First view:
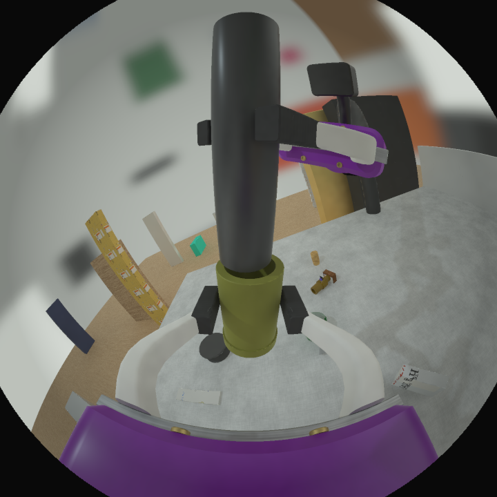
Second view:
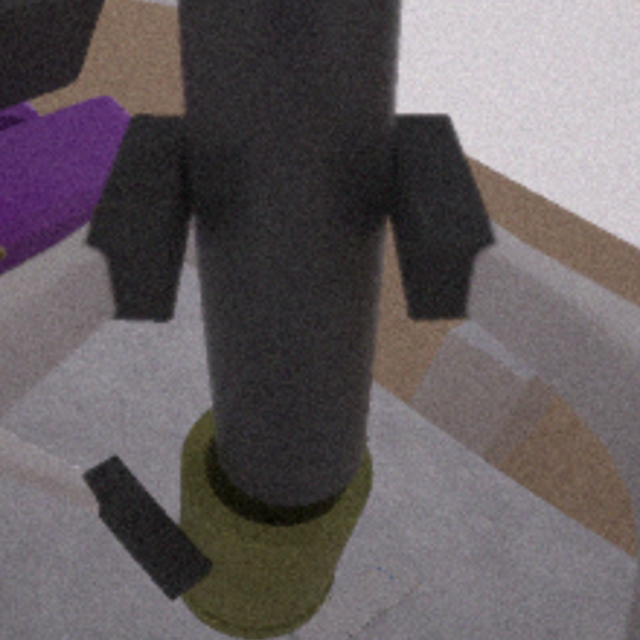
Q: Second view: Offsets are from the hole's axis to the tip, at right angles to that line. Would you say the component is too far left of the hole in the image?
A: No
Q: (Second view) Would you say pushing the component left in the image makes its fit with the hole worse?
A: No
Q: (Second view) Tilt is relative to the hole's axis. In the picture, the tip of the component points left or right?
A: right
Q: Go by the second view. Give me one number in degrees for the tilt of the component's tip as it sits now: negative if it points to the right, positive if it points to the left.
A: -7°
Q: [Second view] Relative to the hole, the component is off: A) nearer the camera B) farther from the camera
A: B
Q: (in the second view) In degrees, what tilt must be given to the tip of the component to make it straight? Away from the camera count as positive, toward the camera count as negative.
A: +4°
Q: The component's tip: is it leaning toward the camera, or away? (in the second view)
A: toward
